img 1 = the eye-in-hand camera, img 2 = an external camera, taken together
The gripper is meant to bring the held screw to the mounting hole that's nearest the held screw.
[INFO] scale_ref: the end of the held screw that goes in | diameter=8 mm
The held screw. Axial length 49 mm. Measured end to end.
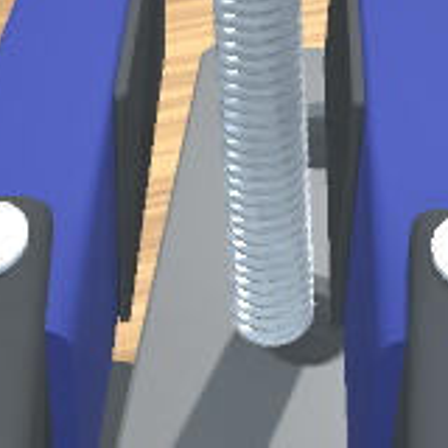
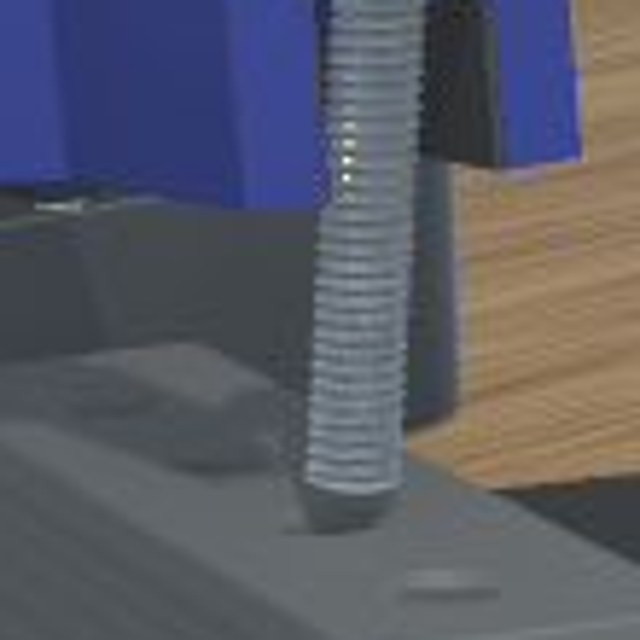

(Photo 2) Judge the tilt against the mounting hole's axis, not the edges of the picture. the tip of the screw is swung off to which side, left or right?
left
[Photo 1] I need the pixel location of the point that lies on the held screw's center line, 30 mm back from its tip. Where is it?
[259, 51]
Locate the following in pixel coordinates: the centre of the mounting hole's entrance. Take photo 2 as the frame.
[326, 519]
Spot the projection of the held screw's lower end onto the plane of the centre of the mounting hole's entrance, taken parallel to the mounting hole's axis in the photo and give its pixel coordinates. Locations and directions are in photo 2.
[353, 510]
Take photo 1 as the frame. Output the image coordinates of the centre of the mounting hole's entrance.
[306, 319]
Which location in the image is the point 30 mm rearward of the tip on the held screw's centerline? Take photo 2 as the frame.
[371, 124]
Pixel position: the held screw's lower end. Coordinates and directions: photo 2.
[352, 480]
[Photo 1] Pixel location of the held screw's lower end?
[273, 314]
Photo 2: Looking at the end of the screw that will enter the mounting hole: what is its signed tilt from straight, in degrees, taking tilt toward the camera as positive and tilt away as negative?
-3°
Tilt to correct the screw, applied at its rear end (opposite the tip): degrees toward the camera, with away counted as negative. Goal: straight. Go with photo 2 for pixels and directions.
-3°
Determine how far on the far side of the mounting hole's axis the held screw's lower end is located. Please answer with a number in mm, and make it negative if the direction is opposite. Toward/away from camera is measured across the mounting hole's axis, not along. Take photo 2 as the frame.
+2.8
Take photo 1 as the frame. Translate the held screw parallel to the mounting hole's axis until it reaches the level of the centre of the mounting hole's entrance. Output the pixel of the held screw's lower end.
[273, 333]
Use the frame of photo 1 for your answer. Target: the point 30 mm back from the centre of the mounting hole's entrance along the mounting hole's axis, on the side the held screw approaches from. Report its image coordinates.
[313, 80]
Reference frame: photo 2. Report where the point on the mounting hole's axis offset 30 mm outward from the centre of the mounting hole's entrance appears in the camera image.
[313, 157]
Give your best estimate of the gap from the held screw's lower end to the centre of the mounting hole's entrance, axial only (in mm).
2.5 mm
